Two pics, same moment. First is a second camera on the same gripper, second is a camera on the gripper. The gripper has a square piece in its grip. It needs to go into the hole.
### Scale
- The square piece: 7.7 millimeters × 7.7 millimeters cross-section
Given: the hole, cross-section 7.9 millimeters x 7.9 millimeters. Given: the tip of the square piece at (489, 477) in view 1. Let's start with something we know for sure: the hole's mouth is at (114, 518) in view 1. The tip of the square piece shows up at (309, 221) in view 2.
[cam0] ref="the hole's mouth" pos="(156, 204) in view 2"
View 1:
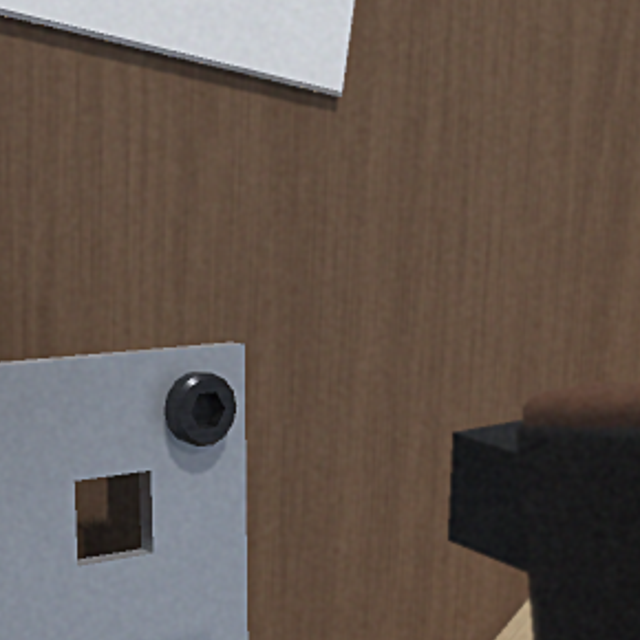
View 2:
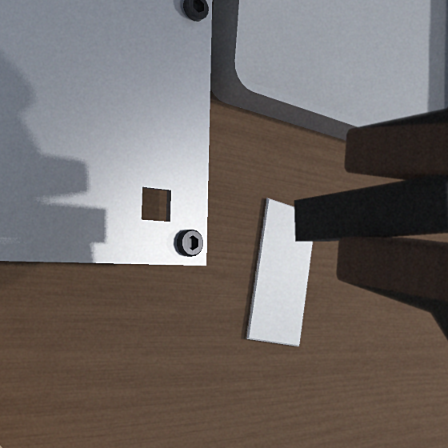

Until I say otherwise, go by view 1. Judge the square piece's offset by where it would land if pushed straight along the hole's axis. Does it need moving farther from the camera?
No.
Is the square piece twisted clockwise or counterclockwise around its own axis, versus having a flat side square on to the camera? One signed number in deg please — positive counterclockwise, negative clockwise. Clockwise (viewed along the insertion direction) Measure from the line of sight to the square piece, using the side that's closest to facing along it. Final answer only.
23.1
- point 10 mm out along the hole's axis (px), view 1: (171, 539)
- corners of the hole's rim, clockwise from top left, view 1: (74, 480), (151, 470), (153, 553), (77, 566)
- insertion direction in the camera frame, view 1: [-0.57, -0.20, 0.80]
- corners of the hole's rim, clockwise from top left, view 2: (142, 186), (171, 190), (170, 221), (141, 219)
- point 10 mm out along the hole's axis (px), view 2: (177, 200)
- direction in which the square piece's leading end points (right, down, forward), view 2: [-0.52, 0.09, 0.85]
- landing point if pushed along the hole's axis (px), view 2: (191, 231)
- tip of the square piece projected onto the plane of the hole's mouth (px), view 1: (168, 402)
